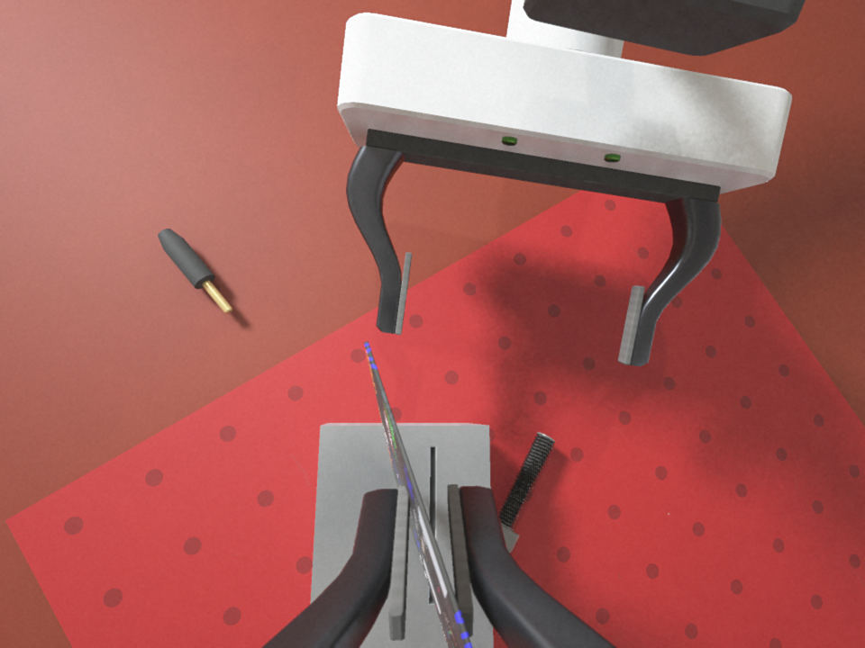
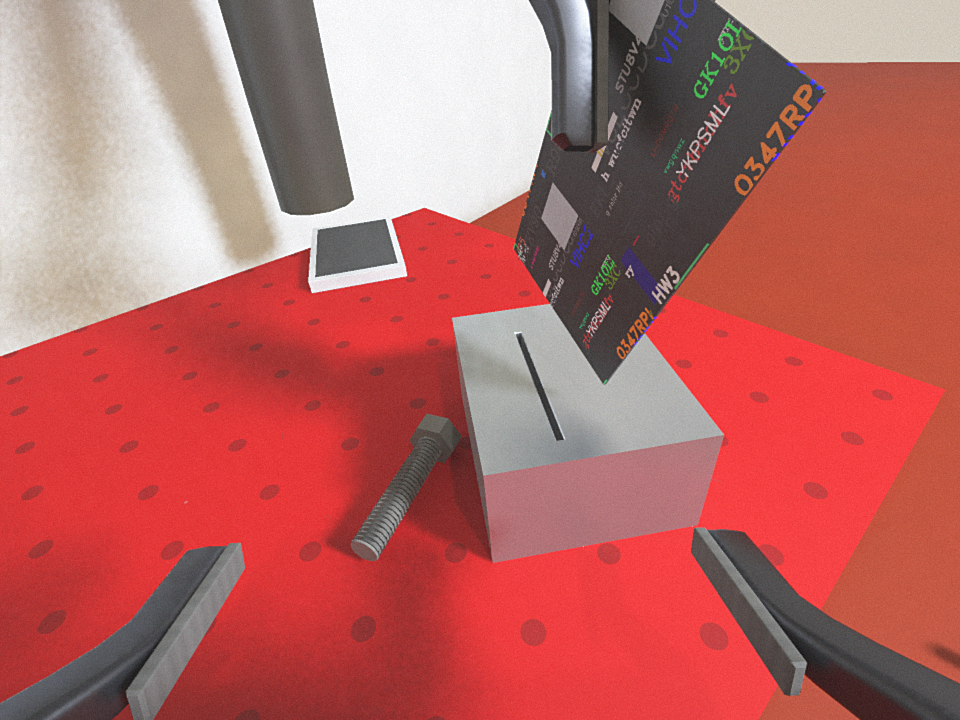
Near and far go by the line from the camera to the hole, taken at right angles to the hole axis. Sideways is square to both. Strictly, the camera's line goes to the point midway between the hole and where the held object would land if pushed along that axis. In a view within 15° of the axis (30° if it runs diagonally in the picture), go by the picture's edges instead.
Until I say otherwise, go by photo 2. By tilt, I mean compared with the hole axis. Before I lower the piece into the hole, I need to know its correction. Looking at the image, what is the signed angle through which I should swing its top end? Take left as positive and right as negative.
14°
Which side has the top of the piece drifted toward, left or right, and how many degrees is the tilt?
Right, 14°
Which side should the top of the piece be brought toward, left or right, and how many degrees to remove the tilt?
Left, 14°
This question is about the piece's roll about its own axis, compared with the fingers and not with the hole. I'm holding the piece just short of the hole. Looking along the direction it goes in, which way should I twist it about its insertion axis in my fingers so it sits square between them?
Clockwise
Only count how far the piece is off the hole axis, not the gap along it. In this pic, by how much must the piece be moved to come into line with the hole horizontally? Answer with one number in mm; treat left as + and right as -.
+6 mm
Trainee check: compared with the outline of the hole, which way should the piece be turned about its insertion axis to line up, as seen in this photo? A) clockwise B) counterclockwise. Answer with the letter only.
A
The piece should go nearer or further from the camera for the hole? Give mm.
Nearer, 6 mm.
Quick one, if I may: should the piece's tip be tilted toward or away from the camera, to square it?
Toward
